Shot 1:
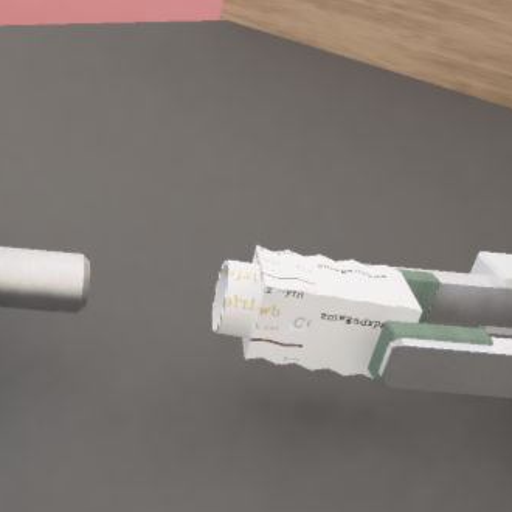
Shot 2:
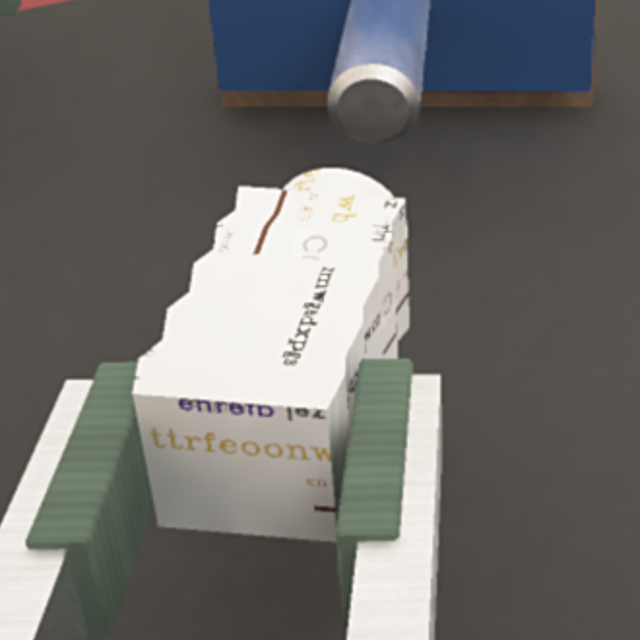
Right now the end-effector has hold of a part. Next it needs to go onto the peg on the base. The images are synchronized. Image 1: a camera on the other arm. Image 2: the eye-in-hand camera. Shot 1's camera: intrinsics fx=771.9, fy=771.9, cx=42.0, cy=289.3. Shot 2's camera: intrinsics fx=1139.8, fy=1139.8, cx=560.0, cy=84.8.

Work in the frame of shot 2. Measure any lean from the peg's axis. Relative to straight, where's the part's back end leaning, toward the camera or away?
It's leaning away from the camera.
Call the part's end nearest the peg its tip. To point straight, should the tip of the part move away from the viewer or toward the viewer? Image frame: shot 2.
away
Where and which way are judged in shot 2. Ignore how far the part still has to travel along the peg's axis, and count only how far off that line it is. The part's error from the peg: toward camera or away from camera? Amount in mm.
Toward camera, 0.8 mm.
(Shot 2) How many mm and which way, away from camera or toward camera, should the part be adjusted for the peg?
0.8 mm away from the camera.
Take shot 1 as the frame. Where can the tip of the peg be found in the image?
(86, 284)
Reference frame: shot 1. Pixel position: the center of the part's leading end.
(219, 296)
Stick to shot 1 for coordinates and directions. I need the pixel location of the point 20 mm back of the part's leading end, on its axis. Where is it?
(287, 306)
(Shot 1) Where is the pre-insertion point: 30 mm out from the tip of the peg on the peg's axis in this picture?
(186, 293)
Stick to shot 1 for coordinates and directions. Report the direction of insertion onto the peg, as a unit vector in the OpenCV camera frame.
[-1.00, -0.09, -0.04]
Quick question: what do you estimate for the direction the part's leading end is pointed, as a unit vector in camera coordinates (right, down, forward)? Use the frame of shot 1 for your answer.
[-0.98, -0.16, 0.08]
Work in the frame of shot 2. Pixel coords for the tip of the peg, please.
(372, 109)
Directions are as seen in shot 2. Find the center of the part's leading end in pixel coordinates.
(341, 224)
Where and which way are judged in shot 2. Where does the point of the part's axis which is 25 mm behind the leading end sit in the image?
(298, 326)
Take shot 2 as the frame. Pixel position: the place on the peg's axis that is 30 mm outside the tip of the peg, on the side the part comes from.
(358, 197)
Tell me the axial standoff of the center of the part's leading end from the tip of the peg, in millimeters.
39.5
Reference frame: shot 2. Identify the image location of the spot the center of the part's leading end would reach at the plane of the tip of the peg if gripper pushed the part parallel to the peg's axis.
(363, 104)
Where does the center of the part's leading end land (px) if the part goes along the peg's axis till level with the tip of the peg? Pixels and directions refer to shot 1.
(87, 284)
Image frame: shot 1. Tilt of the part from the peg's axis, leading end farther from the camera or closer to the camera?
farther
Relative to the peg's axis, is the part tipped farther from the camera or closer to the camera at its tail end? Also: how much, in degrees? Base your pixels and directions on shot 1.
7° closer
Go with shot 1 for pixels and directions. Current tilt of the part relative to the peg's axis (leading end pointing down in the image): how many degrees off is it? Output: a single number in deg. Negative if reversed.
-4
